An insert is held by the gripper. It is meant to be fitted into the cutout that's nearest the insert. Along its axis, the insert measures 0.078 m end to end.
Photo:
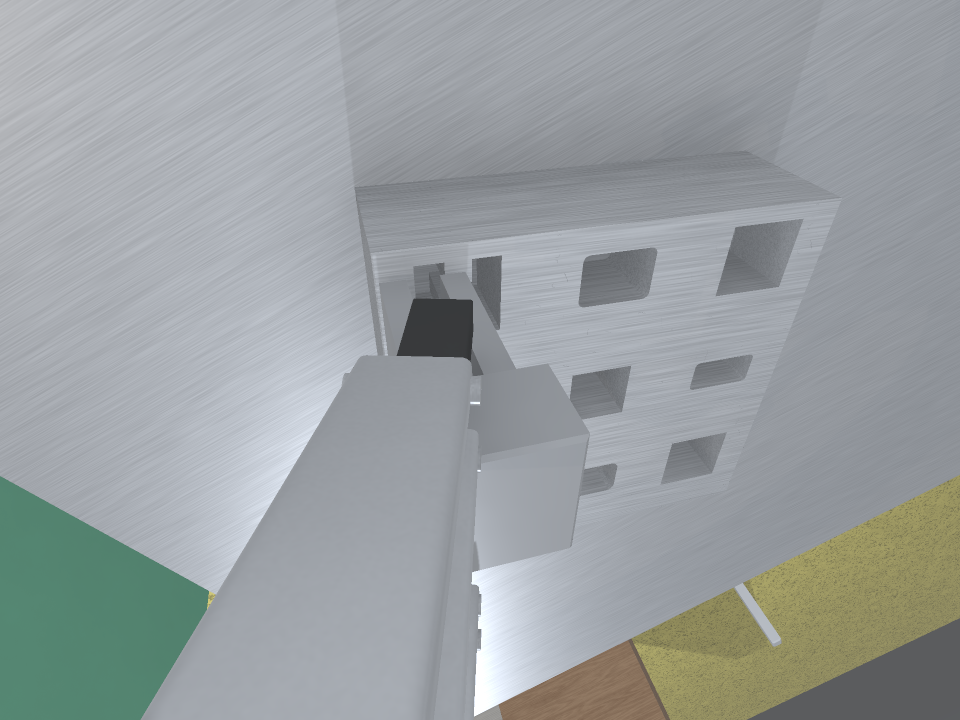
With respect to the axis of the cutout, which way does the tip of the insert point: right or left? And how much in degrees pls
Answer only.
0°

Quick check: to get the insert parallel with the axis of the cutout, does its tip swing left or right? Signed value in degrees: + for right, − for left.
0

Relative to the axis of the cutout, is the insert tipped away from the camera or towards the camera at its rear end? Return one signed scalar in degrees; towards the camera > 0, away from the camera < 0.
0

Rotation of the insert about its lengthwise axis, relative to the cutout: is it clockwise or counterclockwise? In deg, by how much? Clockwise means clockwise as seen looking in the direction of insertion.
0°

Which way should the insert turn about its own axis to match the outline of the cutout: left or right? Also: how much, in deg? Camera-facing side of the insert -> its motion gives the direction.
0°

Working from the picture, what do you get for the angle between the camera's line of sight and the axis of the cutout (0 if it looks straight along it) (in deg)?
33°

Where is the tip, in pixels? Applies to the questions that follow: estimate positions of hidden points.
(424, 312)

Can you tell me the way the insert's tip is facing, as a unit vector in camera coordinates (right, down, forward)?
[-0.26, -0.59, 0.77]

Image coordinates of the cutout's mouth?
(459, 299)

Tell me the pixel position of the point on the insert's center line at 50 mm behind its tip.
(464, 421)

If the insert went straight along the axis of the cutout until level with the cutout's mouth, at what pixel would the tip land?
(423, 308)

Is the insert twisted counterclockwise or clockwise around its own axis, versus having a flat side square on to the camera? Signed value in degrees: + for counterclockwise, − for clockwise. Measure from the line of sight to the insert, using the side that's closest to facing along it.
-13
